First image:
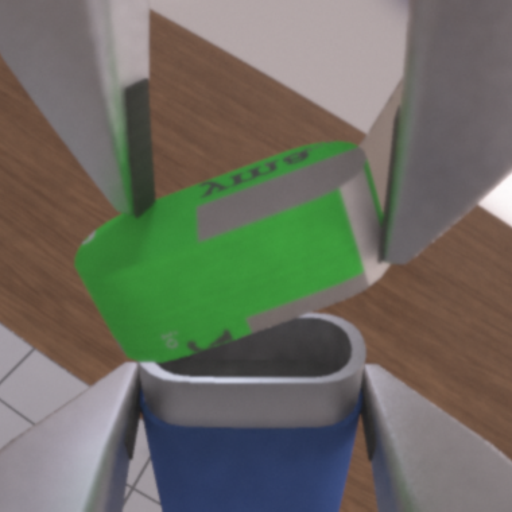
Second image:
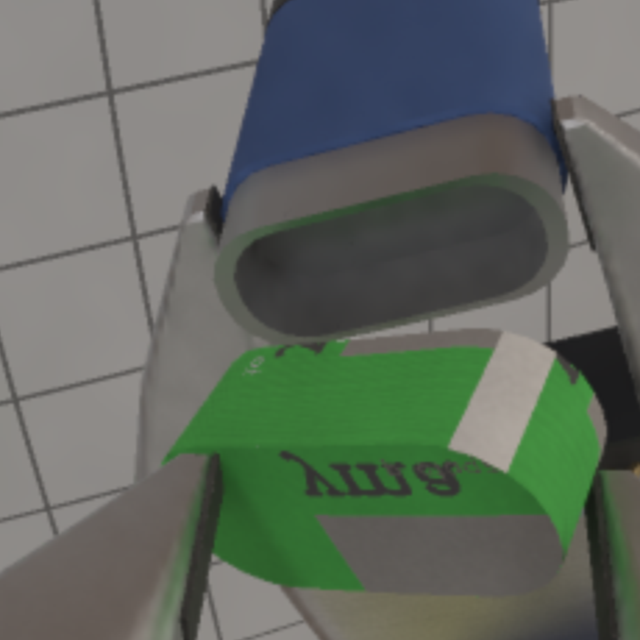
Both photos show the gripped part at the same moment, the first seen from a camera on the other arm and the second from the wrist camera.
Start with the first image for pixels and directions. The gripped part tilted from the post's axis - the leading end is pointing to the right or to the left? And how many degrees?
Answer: 20° right

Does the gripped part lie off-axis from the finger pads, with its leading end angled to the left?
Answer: no

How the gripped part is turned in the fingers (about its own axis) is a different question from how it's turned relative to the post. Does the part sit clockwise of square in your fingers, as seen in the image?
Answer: No

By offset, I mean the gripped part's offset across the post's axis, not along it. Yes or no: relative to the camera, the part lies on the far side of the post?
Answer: No

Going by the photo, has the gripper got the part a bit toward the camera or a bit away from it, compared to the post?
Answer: A bit toward the camera, 6.1 mm.

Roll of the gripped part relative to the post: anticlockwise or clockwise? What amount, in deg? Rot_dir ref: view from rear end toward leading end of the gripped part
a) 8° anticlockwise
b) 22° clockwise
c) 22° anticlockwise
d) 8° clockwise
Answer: a

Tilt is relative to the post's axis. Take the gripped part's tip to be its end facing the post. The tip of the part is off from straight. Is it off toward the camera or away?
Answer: toward

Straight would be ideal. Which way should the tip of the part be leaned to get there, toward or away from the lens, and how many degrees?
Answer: Away from the lens, 5°
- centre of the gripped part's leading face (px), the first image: (252, 292)
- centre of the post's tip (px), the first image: (251, 345)
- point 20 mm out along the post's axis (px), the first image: (251, 247)
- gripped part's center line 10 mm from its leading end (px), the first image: (228, 233)
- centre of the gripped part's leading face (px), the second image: (404, 413)
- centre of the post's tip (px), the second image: (388, 265)
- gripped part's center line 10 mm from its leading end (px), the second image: (365, 486)
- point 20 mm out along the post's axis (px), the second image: (382, 400)
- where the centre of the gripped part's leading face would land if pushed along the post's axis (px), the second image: (407, 306)
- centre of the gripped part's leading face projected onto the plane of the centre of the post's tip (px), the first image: (252, 371)

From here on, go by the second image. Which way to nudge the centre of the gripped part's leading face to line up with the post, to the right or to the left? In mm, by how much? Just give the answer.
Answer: 2.2 mm left

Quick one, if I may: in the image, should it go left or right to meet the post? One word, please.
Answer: left
